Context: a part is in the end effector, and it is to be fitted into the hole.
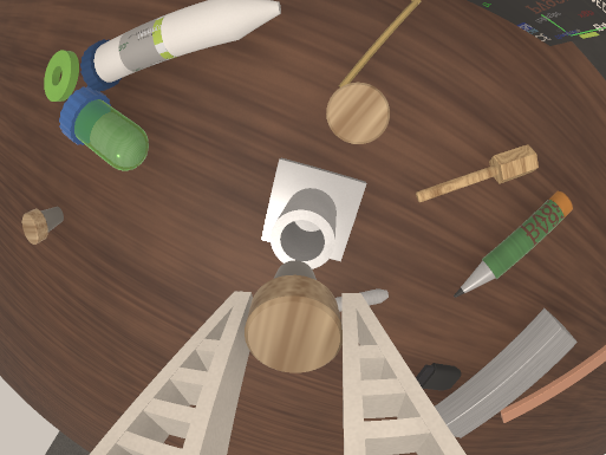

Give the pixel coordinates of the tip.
[295, 277]
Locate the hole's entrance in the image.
[302, 241]
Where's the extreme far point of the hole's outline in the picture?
[296, 260]
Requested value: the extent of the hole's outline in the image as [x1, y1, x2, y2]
[280, 220, 324, 261]
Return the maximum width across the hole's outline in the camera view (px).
45 px
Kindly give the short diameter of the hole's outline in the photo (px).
41 px
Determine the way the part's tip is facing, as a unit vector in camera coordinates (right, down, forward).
[-0.13, -0.30, 0.94]
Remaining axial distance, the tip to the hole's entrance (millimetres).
19 mm
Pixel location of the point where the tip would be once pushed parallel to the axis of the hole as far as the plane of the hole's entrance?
[302, 253]
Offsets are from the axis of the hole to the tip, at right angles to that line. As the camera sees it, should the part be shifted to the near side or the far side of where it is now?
the near side
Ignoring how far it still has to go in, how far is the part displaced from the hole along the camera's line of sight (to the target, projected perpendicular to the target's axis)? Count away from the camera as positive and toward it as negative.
+5 mm
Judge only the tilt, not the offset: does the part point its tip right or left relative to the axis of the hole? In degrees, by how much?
Left, 6.0 degrees
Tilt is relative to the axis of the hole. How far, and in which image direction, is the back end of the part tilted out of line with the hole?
6.0° to the right
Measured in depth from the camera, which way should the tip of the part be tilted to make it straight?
Toward the camera
